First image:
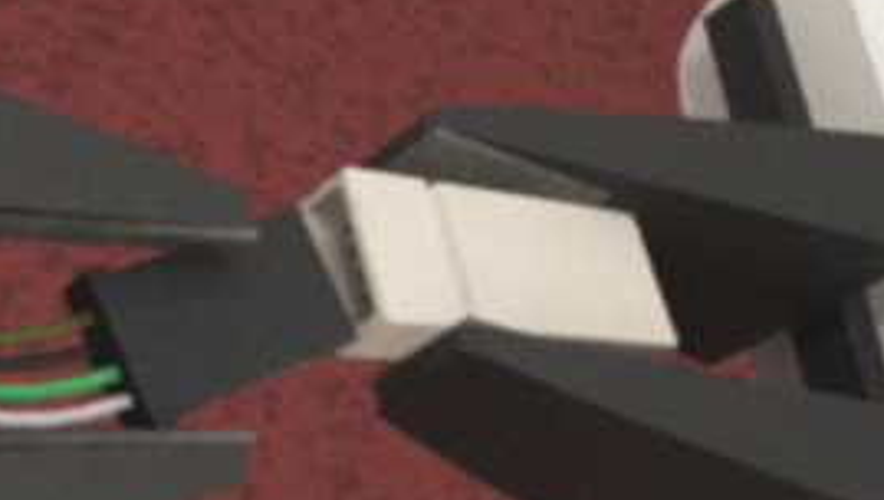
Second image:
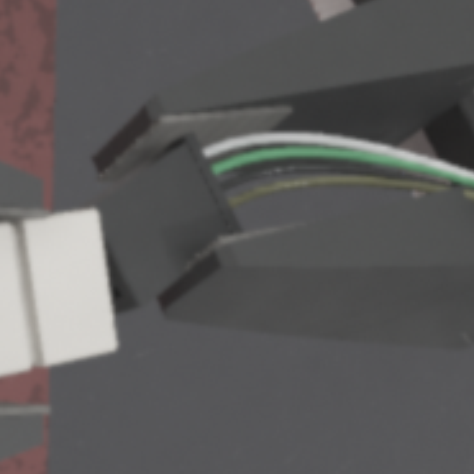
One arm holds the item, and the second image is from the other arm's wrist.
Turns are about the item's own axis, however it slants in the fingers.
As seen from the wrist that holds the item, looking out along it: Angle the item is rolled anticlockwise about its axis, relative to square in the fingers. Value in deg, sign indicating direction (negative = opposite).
16
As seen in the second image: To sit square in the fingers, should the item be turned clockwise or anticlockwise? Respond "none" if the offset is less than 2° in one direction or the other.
anticlockwise
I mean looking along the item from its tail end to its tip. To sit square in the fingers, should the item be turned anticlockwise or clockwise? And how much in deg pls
clockwise, 16°
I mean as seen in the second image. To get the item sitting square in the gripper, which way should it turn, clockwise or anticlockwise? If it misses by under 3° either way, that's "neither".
anticlockwise
